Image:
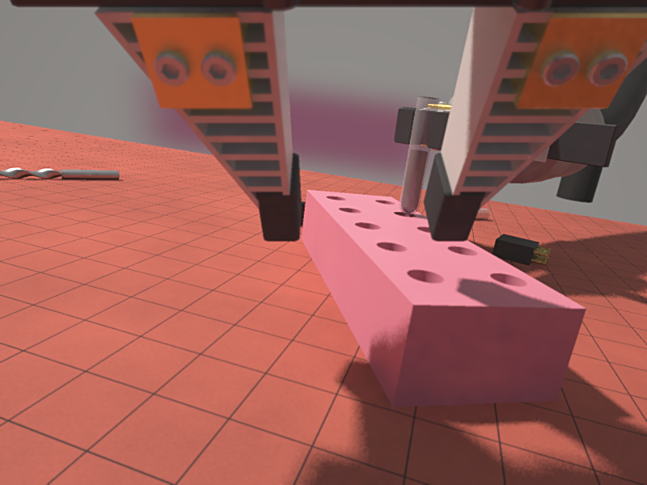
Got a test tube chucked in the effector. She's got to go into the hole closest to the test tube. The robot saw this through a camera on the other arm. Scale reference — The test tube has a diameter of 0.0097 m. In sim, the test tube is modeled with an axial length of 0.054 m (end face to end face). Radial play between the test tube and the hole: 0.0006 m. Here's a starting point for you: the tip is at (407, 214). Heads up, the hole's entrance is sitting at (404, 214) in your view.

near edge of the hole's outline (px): (404, 216)
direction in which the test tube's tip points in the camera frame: [-0.12, 0.95, 0.28]

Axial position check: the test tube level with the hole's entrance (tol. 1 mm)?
yes
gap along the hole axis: 0.1 mm
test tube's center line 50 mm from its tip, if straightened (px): (426, 107)
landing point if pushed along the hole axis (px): (407, 214)
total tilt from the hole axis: 0 deg
